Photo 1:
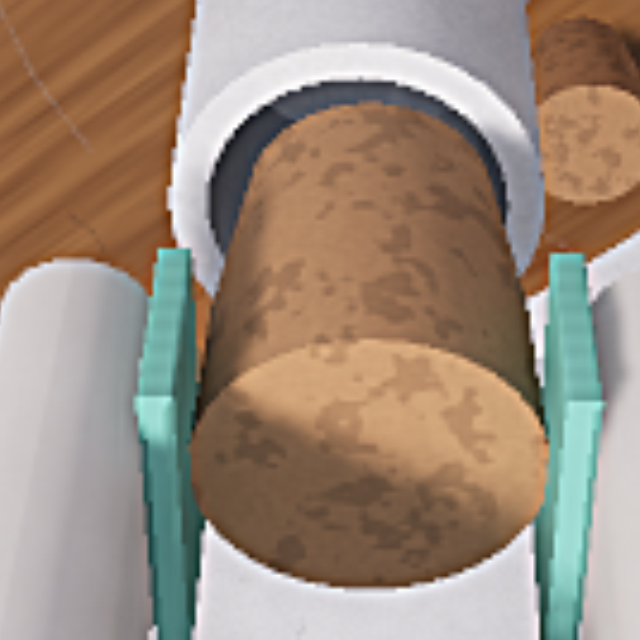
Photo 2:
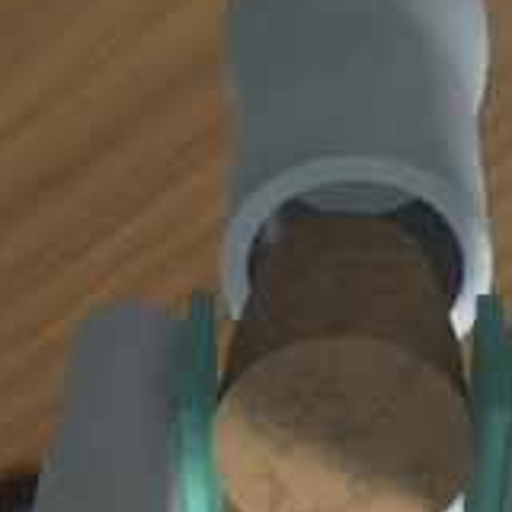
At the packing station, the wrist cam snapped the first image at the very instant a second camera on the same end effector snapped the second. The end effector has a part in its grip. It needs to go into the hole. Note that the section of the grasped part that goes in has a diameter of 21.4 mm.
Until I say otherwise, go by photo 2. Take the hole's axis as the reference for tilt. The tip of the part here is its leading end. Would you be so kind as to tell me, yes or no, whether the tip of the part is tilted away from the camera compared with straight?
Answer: Yes
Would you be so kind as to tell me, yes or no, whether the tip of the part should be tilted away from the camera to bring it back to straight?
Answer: No
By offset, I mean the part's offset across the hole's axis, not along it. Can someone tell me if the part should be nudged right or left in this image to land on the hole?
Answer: It should be nudged right.
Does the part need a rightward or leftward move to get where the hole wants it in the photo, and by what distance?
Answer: Rightward, 1 mm
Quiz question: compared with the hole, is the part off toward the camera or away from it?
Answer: Away from it
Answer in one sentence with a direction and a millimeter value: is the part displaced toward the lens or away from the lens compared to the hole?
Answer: It is displaced 1 mm away from the lens.
